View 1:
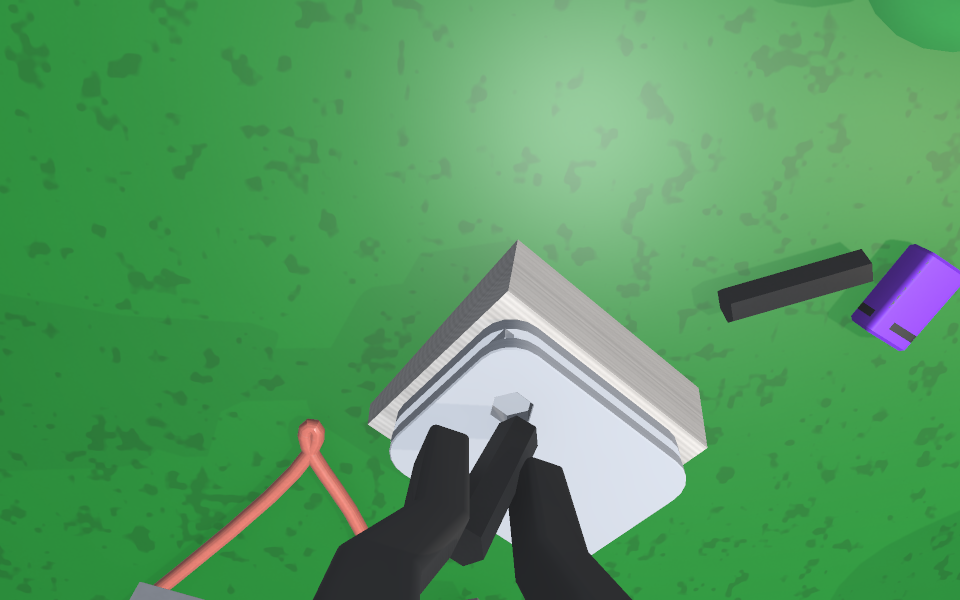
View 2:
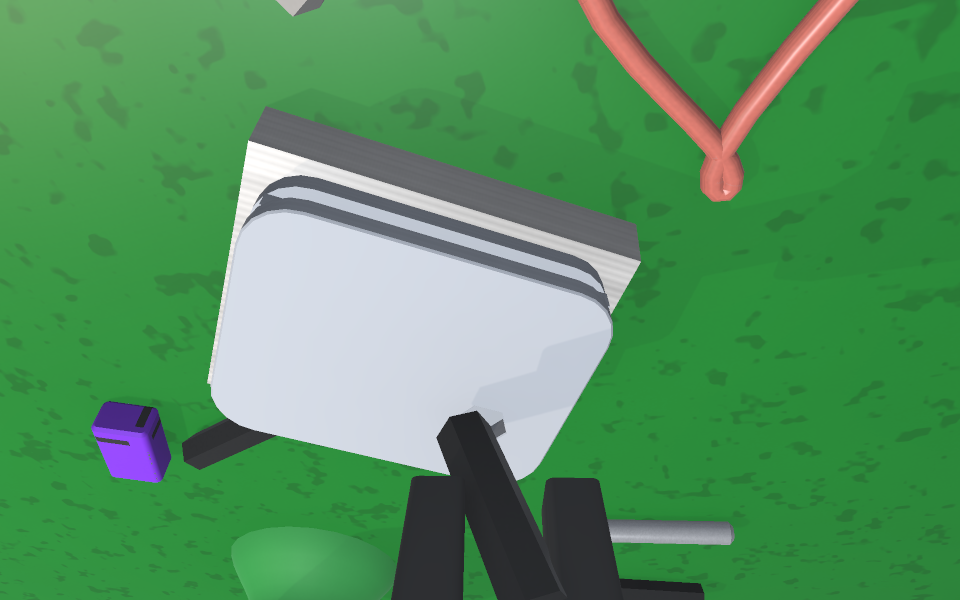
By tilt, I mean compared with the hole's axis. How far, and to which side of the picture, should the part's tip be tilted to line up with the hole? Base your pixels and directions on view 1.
17° to the left
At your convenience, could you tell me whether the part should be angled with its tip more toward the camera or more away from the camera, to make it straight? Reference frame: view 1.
Toward
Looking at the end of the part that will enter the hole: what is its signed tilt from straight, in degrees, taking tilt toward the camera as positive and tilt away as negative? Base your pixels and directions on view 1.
-6°
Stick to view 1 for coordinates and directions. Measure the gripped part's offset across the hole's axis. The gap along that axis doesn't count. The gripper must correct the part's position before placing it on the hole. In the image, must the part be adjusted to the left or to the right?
To the left
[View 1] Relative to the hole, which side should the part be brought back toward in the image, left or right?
Left
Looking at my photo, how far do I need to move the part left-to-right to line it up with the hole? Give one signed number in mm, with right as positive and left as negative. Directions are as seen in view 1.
-1.8 mm
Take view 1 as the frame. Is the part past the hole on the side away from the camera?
Yes
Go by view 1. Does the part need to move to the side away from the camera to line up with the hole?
No
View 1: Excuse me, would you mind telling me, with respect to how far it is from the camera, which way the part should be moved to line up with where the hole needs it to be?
Nearer the camera
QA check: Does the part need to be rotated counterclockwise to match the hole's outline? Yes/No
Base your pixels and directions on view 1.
No
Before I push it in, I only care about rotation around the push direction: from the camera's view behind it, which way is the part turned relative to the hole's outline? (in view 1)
Counterclockwise
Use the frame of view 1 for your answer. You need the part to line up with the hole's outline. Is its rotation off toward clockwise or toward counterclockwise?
It's off toward counterclockwise.
